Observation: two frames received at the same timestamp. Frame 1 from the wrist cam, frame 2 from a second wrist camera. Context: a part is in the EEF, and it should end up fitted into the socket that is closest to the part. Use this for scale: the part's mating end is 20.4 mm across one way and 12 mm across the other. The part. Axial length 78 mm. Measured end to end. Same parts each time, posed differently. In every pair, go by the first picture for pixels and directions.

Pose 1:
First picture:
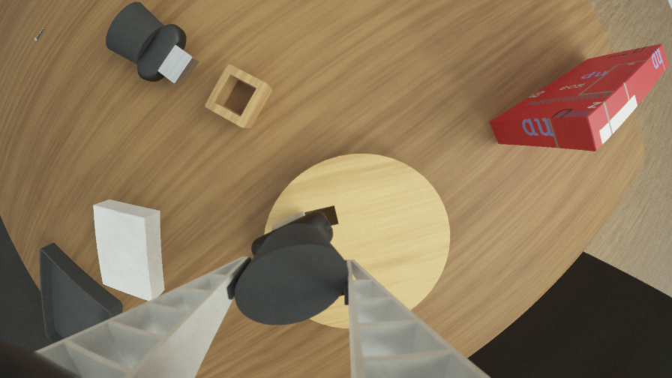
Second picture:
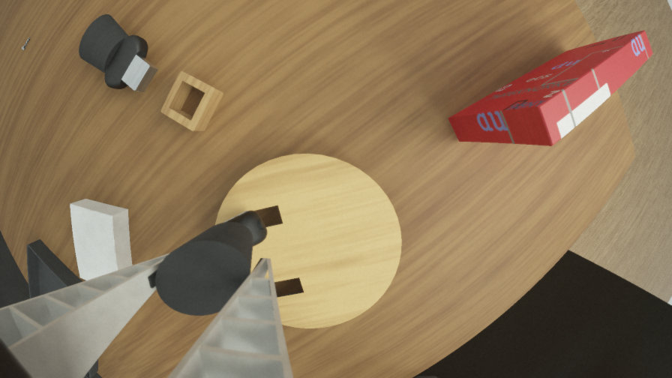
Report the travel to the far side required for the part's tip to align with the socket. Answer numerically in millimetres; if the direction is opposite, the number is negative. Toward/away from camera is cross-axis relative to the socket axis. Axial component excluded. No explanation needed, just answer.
-7.3
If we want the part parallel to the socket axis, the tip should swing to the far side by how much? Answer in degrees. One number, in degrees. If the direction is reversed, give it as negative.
-2
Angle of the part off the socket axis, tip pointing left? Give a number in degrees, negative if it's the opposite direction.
5
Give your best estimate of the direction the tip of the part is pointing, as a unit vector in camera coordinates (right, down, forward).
[-0.14, -0.14, 0.98]

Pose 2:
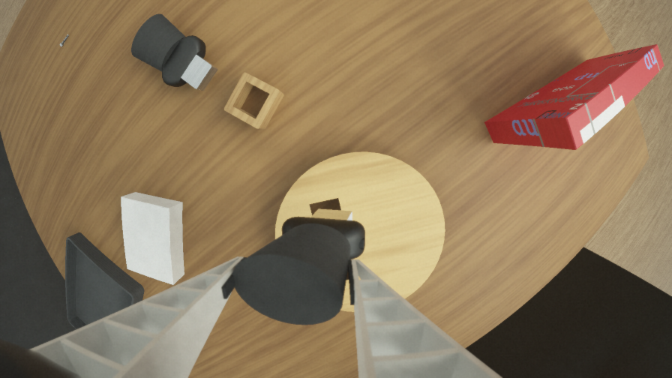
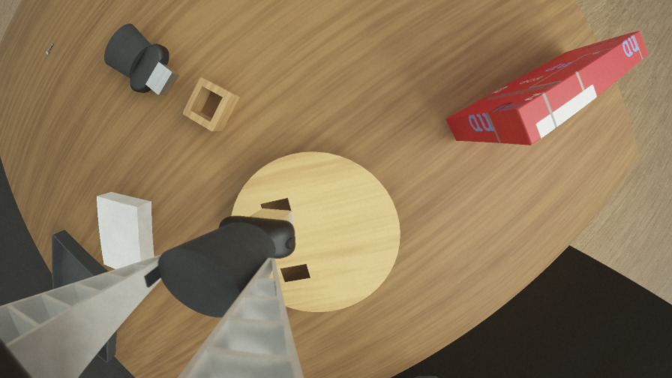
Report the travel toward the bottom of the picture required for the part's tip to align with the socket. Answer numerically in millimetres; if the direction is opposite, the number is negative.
0.9
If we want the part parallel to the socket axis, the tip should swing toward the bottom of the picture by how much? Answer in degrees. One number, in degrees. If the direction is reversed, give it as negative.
3
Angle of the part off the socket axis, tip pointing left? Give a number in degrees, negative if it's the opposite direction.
-13
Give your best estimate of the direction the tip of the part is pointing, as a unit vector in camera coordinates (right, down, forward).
[0.23, -0.23, 0.95]

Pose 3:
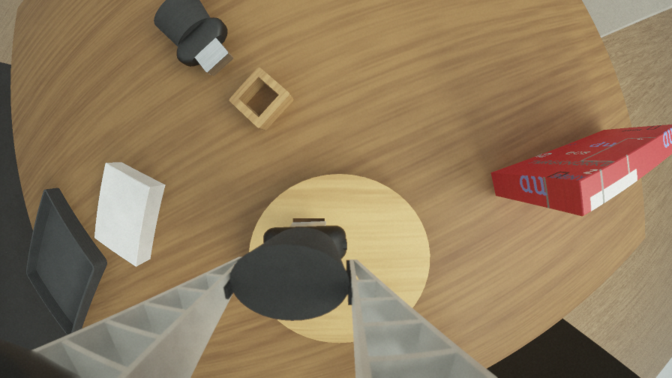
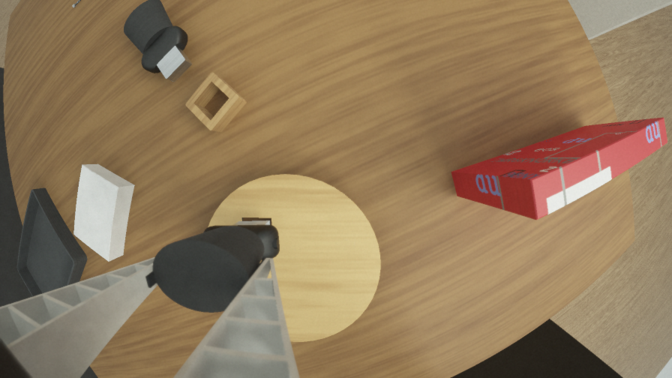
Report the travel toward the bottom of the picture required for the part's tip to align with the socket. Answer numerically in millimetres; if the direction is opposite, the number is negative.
0.2
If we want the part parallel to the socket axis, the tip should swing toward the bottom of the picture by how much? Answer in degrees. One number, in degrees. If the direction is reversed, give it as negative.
0
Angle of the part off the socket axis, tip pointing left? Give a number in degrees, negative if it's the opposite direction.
0
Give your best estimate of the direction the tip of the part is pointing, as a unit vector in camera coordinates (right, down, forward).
[0.01, -0.09, 1.00]
